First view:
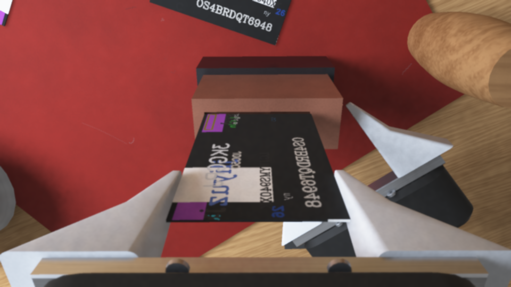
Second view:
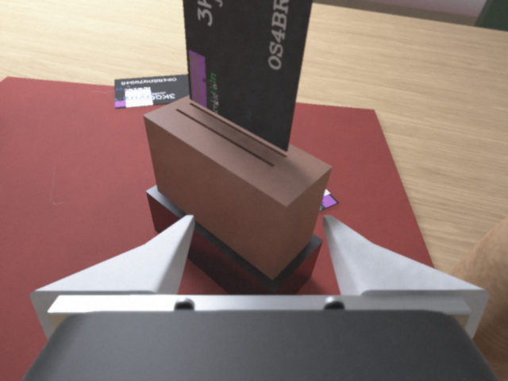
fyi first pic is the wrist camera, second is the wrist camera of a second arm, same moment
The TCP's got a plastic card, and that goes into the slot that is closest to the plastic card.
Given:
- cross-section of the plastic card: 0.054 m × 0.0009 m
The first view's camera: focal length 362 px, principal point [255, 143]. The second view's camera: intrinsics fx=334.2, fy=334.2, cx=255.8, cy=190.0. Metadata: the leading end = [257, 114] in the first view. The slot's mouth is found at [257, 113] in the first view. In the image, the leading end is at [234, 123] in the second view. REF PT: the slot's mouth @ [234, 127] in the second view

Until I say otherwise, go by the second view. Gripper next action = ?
It's lined up and straight, so push it straight in.
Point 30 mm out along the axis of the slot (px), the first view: [257, 138]
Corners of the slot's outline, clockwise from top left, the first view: [205, 112], [309, 111], [309, 114], [205, 114]
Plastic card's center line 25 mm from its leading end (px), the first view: [257, 135]
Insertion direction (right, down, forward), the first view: [0.00, -0.44, 0.90]
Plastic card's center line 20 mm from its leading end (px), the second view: [235, 76]
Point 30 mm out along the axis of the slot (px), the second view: [235, 55]
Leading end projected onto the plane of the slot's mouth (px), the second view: [234, 127]
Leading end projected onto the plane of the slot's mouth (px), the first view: [257, 113]
